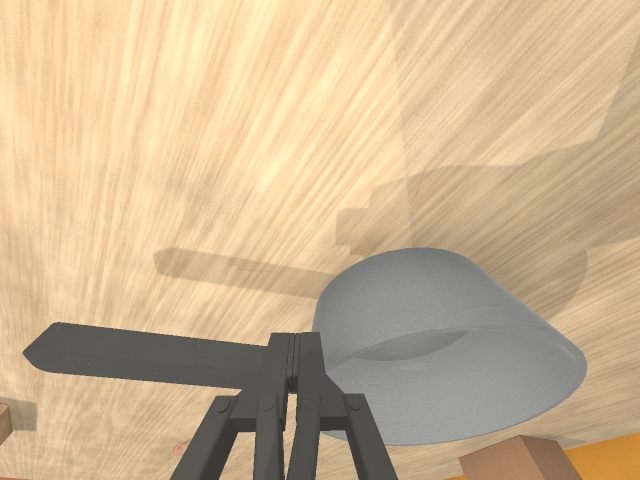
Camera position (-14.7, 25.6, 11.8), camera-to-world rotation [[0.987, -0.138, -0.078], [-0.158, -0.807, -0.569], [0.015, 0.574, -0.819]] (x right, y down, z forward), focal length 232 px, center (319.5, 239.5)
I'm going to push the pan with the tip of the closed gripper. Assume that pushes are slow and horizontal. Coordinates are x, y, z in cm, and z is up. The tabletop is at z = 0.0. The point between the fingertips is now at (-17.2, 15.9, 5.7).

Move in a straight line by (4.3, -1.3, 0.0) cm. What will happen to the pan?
It slides, and turns clockwise by about 15° (seen from above).
